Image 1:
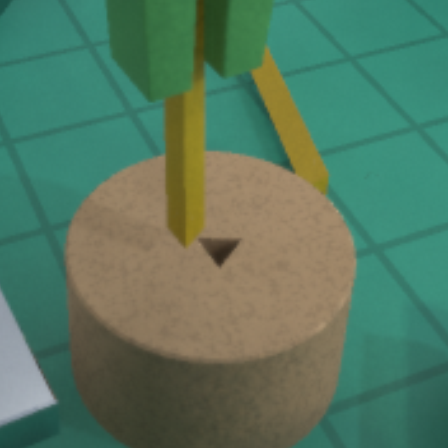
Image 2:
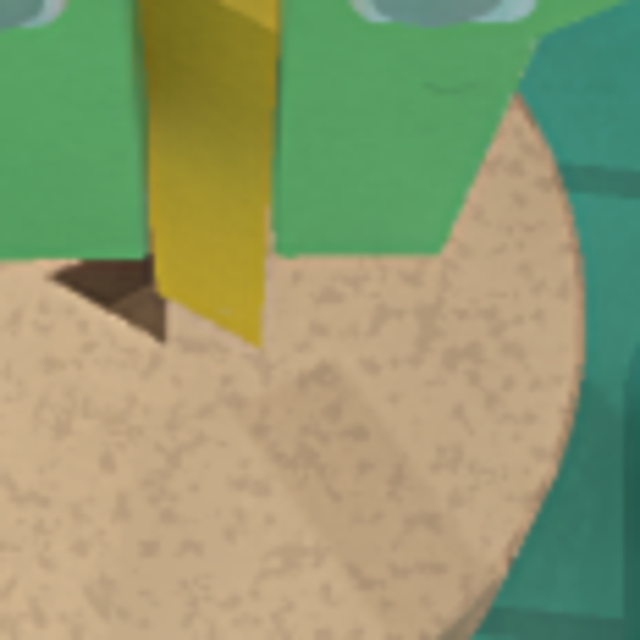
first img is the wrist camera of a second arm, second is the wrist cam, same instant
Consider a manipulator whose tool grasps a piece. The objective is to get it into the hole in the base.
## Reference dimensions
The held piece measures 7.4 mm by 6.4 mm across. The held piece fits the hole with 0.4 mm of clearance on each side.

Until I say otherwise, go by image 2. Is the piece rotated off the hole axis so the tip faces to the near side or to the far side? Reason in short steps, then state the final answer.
If it were straight, the piece would be seen about 18° from end-on
It's seen about 14° from end-on
Its tail end leans 18 - 14 = 4° to the near side, so its tip points to the far side
So: far side
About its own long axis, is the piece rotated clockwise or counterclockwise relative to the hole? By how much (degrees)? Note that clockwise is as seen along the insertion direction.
counterclockwise, 1°
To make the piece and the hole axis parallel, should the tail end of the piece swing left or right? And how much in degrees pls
0°
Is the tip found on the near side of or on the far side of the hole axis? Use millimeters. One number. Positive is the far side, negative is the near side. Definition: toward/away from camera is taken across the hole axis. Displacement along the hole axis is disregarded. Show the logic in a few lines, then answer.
Image 2: tip at (225, 292), hole at (128, 277)
Image 1: tip at (185, 234), hole at (219, 247)
Let g be the gap along the axis, d the offset away from image 2's camera, and s the offset to the right in image 2
s ≈ 6.1 mm
In image 2 it looks -1.5 mm out along the axis: 0.31 g + 0.95 d - 0.05 s = -1.5
In image 1 it looks 2.0 mm out along the axis: 0.71 g - 0.57 d - 0.42 s = 2.0
Solving: g = 4.3 mm, d = -2.7 mm
So: -2.7
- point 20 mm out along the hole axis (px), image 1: (223, 168)
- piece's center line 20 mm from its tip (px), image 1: (184, 149)
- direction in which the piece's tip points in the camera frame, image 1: [0.02, 0.86, 0.51]
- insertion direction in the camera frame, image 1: [-0.01, 0.82, 0.57]
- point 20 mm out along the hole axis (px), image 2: (116, 165)
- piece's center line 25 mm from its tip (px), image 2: (225, 178)
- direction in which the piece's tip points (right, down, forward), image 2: [0.00, 0.10, 1.00]
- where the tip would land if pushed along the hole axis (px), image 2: (225, 313)
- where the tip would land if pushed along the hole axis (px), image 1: (185, 250)
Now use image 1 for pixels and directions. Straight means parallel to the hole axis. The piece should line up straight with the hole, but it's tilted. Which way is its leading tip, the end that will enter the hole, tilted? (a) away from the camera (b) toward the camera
b
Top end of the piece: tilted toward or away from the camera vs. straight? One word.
away
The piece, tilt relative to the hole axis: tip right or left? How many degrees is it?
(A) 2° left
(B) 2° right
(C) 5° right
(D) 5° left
B
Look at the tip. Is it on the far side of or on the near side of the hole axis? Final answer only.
near side
